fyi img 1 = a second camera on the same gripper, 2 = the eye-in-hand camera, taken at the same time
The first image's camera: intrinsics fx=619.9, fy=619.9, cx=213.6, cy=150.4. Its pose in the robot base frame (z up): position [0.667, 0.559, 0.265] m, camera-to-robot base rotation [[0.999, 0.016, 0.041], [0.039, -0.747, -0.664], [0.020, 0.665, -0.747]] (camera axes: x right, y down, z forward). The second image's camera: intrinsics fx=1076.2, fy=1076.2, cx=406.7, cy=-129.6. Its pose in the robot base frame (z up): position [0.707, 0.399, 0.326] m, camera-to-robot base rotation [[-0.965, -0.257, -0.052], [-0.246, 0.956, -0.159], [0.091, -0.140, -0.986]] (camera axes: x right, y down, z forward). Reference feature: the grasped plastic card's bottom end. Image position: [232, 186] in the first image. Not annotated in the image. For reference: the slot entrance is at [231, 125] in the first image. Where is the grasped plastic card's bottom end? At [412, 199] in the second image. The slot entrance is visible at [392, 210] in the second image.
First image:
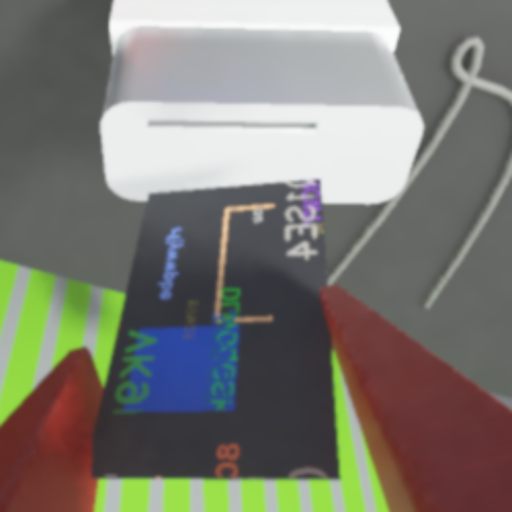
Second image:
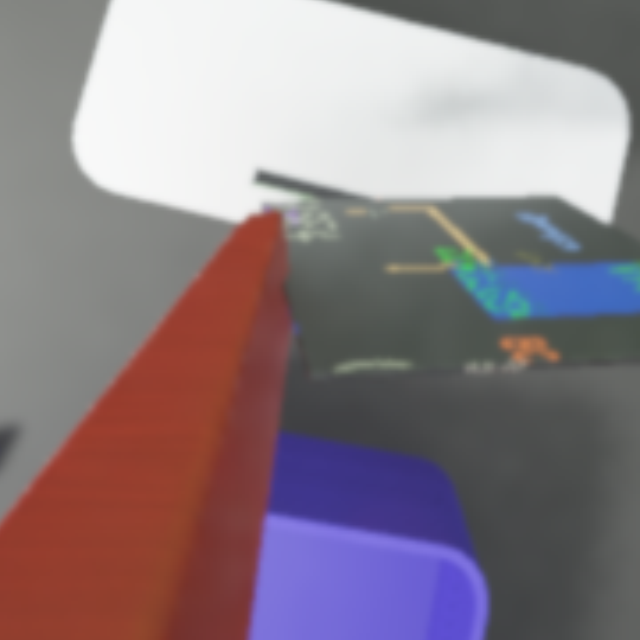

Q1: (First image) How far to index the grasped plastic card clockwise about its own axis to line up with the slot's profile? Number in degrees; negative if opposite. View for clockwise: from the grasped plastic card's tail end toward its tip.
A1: 14
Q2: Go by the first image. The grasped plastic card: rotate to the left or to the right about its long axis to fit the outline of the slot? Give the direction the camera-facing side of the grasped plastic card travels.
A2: Right
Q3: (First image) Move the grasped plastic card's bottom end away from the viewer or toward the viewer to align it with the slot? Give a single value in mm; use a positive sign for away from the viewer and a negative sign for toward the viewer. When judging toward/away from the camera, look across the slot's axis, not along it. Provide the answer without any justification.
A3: -5.7
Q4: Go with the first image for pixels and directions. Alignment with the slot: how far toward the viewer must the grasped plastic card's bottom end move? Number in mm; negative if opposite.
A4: 5.7
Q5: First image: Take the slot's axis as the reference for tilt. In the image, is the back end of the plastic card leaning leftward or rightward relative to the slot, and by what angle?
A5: Leftward, 6°
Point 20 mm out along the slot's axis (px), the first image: [234, 167]
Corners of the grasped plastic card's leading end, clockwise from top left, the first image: [153, 191], [316, 177], [316, 179], [153, 193]
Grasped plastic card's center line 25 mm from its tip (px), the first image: [227, 248]
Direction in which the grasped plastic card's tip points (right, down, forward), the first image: [0.08, -0.66, 0.75]
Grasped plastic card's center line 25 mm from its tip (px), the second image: [443, 230]
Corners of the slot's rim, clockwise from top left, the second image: [256, 168], [530, 236], [527, 252], [252, 183]
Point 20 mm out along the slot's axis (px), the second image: [401, 229]
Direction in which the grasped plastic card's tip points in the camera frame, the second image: [-0.19, 0.11, 0.98]
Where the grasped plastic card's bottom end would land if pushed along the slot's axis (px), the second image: [401, 181]
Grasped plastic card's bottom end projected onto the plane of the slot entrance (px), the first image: [229, 139]
